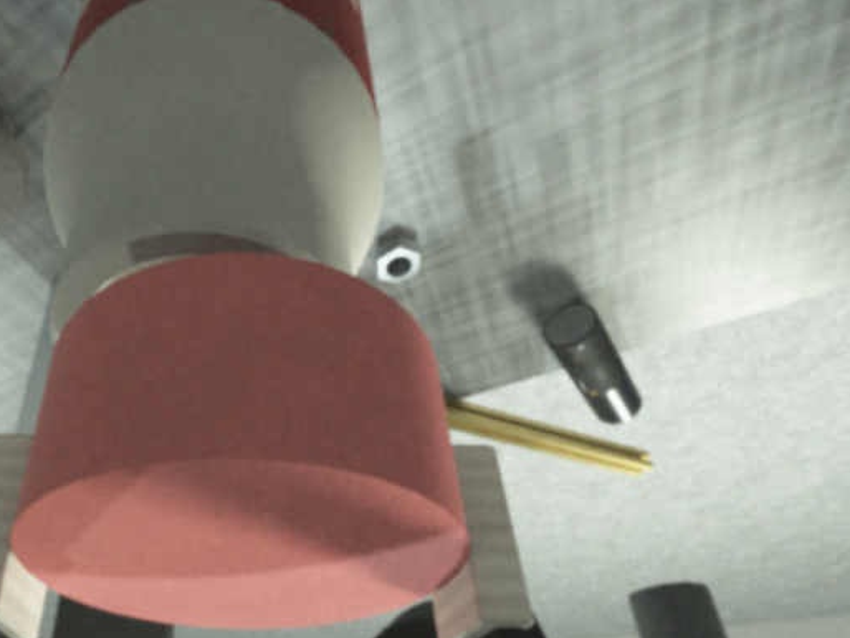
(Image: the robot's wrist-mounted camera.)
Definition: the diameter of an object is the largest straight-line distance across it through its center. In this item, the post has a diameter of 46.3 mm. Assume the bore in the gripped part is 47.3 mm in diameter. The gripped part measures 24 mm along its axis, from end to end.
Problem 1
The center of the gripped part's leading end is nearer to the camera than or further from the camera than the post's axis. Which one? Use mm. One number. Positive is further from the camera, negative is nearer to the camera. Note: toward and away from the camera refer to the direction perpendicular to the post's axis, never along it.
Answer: -3.7
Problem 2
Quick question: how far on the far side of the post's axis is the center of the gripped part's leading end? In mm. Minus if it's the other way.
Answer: -3.7
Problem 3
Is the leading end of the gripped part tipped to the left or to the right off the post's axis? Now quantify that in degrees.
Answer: 0.0°
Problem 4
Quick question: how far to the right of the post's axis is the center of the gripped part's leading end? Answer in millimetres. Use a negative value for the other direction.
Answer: 5.8
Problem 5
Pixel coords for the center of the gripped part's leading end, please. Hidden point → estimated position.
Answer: (243, 406)
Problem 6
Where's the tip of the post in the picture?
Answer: (205, 357)
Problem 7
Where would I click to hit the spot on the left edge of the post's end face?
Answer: (59, 349)
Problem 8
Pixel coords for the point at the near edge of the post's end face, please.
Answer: (206, 232)
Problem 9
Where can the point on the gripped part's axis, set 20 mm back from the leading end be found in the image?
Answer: (240, 539)
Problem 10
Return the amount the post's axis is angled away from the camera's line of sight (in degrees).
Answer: 48.9°
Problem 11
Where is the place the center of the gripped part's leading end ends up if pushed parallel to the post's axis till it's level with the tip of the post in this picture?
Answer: (245, 342)
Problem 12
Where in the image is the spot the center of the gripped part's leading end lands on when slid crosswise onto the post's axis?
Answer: (201, 419)
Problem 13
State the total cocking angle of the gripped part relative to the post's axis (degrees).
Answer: 0.0°
